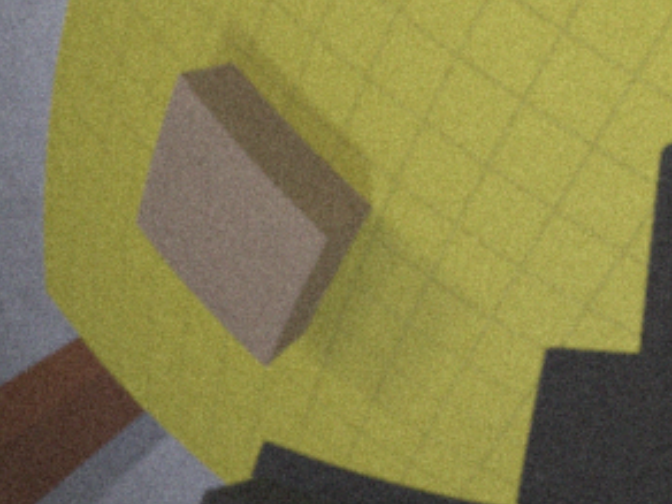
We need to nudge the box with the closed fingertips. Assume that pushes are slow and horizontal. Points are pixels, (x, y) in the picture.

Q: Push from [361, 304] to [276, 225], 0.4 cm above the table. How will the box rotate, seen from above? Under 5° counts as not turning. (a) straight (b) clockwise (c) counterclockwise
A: a
